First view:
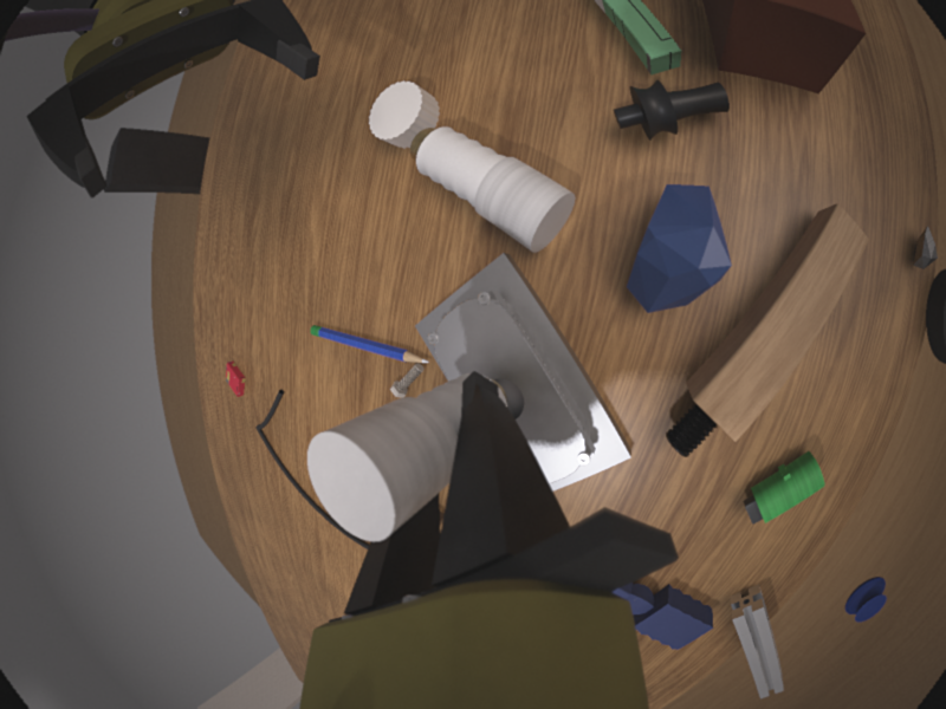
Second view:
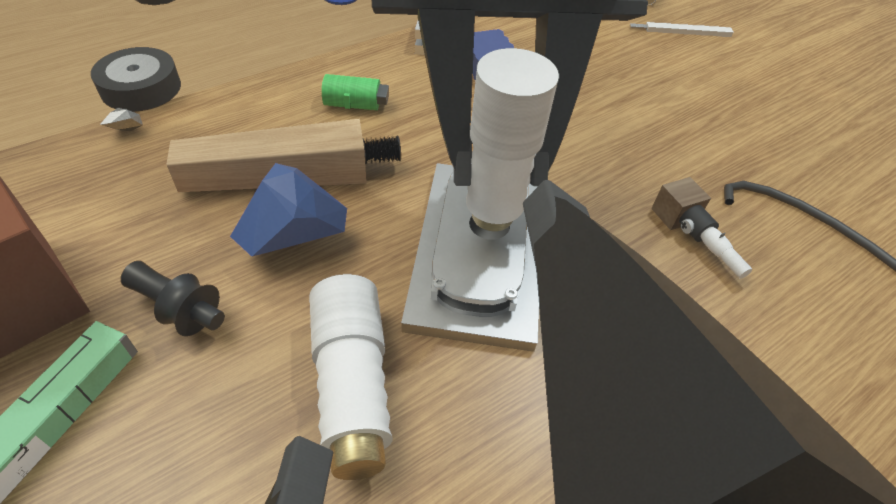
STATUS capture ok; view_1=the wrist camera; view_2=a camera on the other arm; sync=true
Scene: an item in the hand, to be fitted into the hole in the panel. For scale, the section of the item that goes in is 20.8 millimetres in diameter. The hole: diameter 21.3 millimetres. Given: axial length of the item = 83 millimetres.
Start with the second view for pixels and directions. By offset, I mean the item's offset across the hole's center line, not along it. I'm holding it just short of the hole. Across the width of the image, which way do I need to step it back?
To the left.
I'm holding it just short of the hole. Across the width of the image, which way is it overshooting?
To the right.
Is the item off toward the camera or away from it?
toward
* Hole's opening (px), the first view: (502, 400)
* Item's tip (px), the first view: (485, 399)
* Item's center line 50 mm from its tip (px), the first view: (419, 443)
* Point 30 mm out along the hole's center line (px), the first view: (473, 423)
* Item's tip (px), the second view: (492, 216)
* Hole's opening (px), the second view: (489, 224)
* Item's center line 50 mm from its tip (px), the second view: (506, 137)
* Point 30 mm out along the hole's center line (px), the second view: (496, 181)
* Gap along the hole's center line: 10.9 mm
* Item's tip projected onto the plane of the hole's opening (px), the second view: (490, 231)
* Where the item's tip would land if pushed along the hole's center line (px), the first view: (495, 392)
